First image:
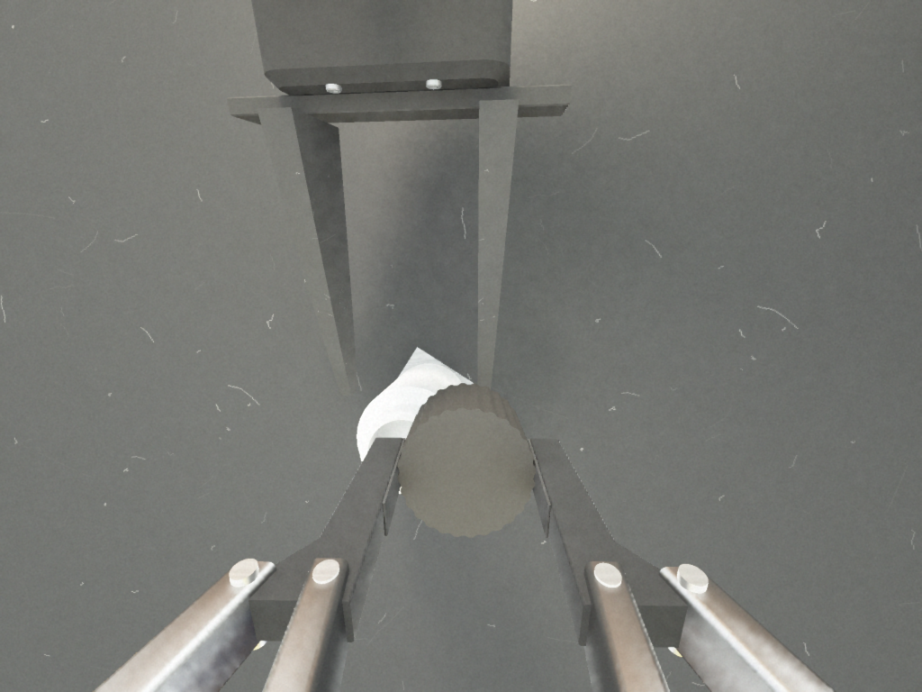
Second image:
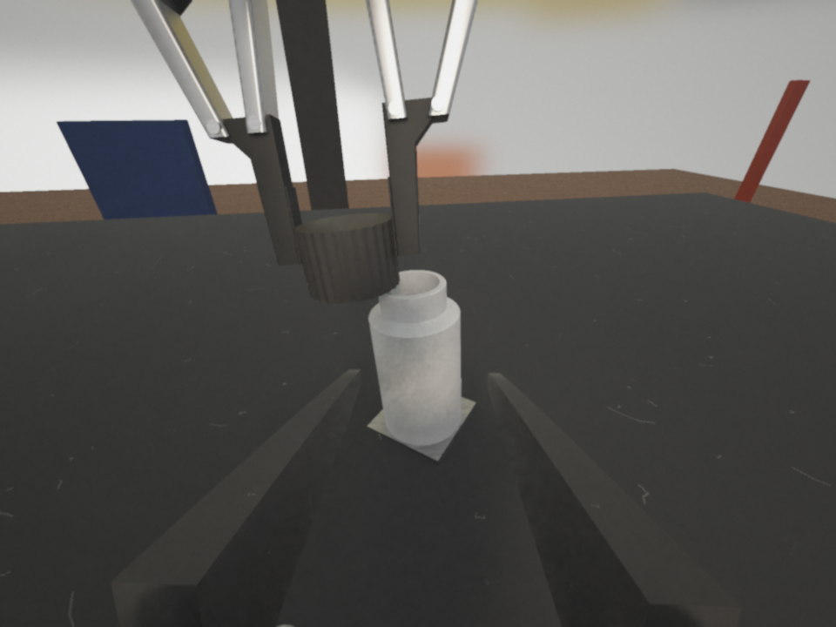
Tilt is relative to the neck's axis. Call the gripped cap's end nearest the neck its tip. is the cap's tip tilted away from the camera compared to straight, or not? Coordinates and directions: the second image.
no

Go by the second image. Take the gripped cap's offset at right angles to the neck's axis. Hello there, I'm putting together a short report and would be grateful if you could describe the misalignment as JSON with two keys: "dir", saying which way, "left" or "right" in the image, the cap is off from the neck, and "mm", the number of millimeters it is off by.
{"dir": "left", "mm": 25}

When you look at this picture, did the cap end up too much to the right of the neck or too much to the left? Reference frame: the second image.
left

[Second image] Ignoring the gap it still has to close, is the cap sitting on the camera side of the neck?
Yes

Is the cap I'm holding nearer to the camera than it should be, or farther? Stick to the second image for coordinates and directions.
It's nearer than it should be.

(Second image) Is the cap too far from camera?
No
